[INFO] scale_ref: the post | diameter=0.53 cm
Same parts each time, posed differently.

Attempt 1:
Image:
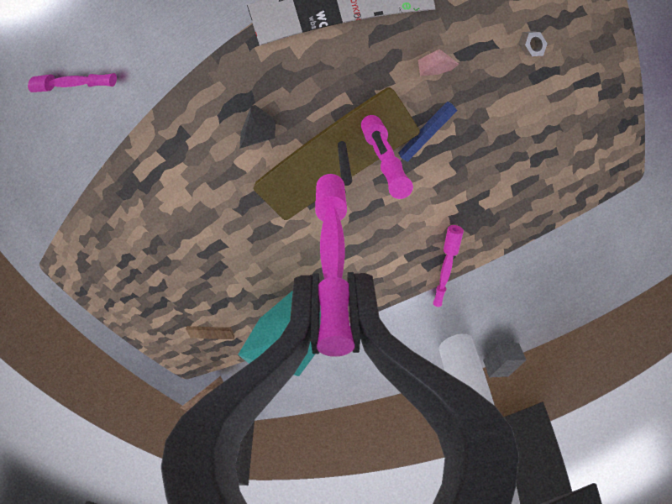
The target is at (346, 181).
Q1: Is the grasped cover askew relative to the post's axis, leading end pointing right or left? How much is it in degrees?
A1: 0.0°
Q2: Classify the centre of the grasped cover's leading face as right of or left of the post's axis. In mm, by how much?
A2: 8 mm left
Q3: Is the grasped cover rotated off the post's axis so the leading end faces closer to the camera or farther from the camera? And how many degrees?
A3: 0.0°
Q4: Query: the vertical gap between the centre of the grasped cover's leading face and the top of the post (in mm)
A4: 5

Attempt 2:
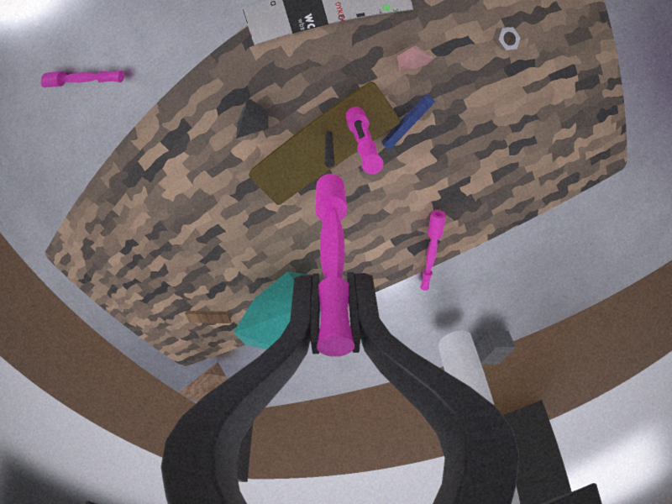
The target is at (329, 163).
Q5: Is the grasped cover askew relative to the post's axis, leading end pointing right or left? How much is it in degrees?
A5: 0.0°
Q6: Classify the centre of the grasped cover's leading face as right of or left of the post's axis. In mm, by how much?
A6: 0 mm
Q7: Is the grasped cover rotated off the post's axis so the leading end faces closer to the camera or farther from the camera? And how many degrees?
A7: 0.0°
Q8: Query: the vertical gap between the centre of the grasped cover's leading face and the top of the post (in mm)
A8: 27
